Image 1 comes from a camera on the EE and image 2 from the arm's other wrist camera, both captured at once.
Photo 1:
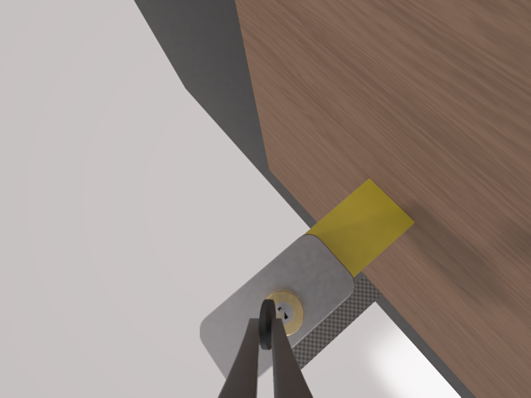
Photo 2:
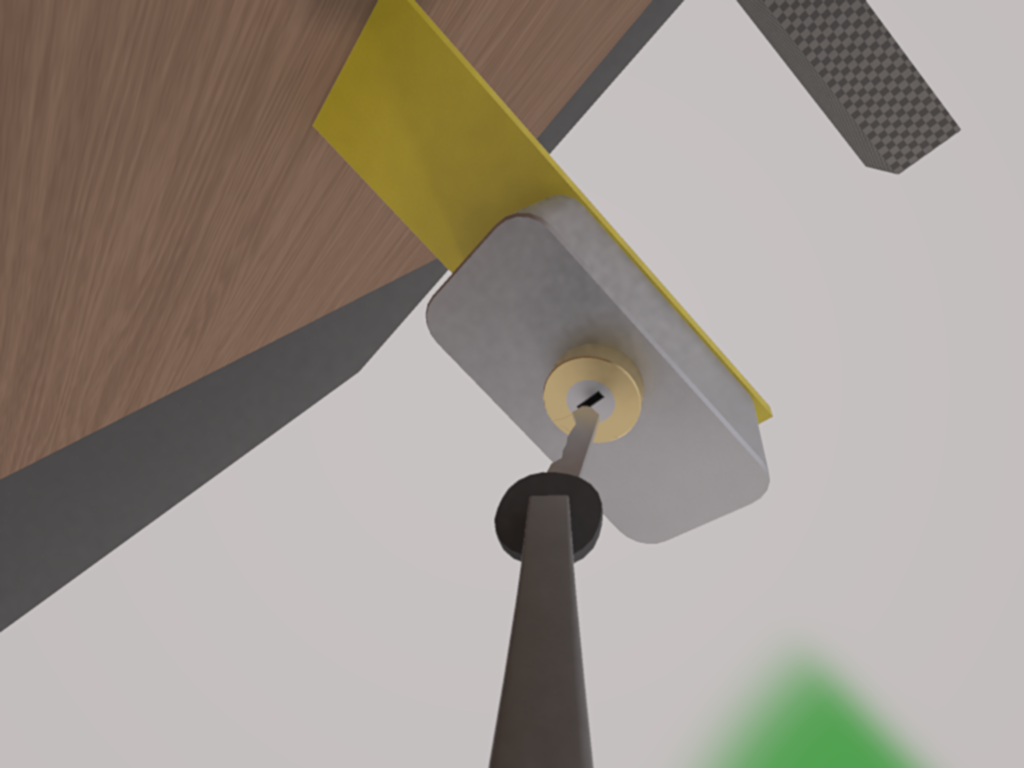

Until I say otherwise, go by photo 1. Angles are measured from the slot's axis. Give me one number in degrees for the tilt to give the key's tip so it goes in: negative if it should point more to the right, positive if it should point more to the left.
+11°
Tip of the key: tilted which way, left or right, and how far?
11° to the right
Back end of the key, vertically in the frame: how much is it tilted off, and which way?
3°, up
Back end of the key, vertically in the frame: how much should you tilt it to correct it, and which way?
3°, down
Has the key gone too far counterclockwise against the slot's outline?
No
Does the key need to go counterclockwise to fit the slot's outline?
Yes
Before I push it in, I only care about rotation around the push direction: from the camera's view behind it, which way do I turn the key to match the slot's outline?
Counterclockwise
